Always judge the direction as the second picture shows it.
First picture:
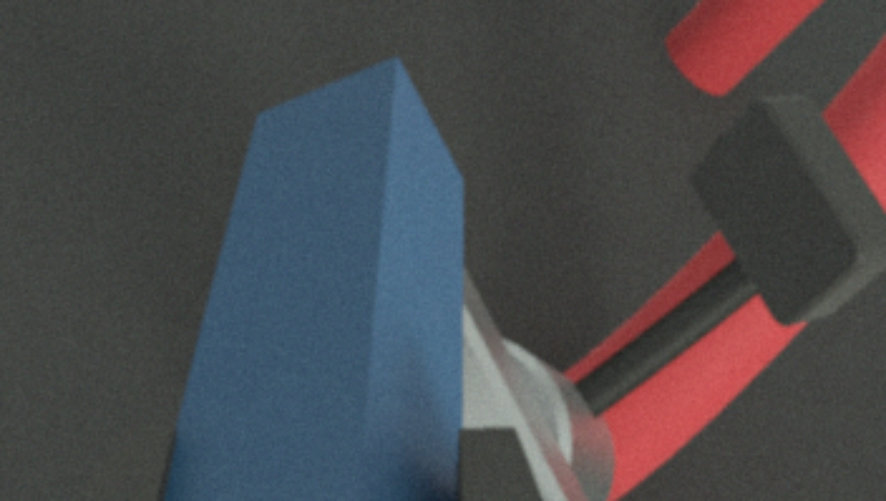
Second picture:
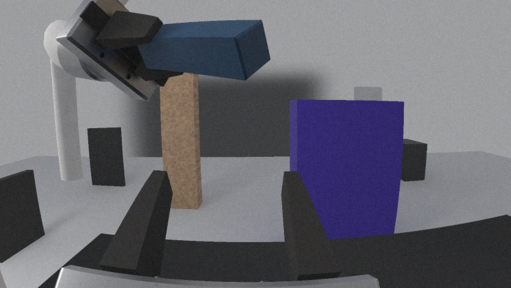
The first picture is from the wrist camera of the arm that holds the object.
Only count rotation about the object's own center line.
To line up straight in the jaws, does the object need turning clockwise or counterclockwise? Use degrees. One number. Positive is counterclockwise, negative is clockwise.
+25.2
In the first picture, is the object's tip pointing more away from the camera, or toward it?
away
